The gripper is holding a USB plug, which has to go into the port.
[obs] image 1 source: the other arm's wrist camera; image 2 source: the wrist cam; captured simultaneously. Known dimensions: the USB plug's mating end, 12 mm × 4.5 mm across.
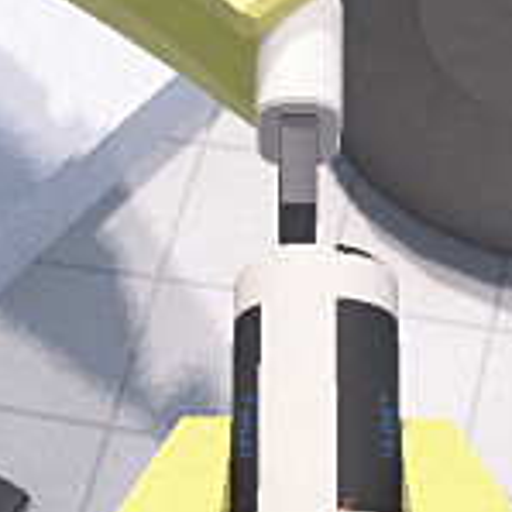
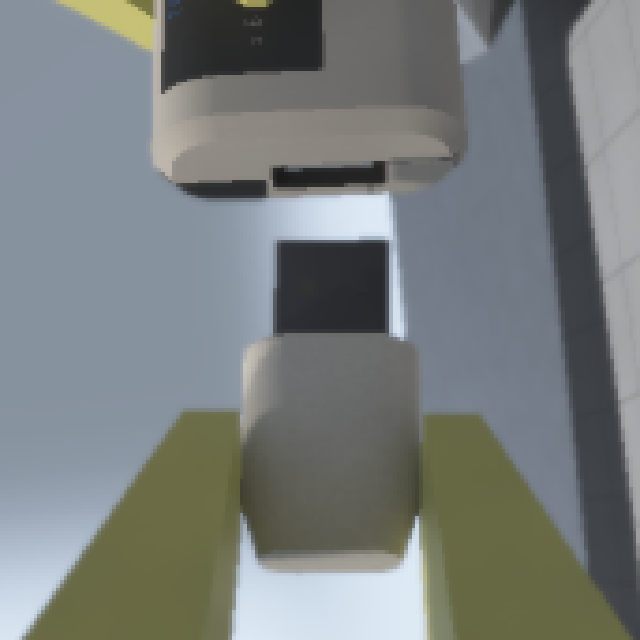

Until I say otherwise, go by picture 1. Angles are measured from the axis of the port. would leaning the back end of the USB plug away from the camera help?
yes
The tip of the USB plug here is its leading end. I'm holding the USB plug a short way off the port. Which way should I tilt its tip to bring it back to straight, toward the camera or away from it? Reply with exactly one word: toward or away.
toward
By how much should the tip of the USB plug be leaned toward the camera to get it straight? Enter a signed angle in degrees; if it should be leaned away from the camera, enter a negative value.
3.1°
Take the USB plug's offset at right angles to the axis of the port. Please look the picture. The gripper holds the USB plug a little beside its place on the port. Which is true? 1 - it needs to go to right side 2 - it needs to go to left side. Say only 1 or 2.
1
